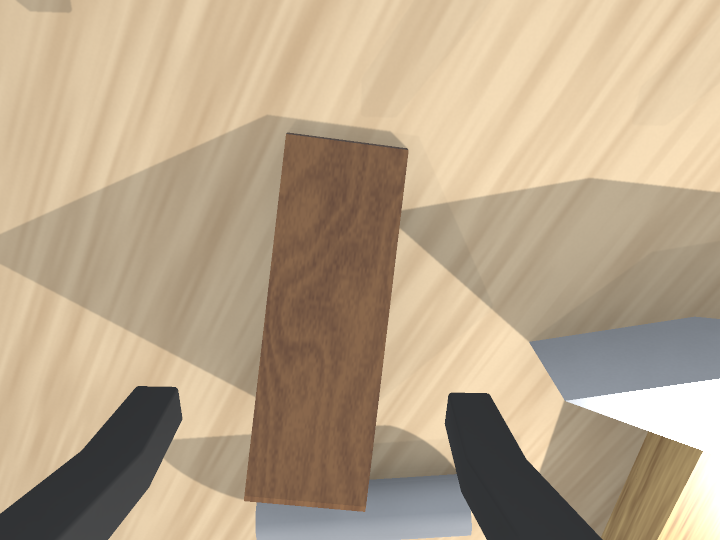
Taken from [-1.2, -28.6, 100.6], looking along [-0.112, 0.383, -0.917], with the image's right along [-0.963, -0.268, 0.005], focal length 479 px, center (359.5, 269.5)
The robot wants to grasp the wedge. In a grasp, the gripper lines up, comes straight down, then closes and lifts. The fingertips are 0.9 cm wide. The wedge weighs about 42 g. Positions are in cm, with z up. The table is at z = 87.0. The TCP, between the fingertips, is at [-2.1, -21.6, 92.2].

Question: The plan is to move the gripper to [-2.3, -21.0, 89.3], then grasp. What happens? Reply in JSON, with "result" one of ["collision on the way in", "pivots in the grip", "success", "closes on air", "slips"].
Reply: {"result": "success"}

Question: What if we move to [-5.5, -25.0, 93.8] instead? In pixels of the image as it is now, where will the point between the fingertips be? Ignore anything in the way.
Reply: [548, 355]

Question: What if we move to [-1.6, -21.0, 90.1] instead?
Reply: [295, 368]
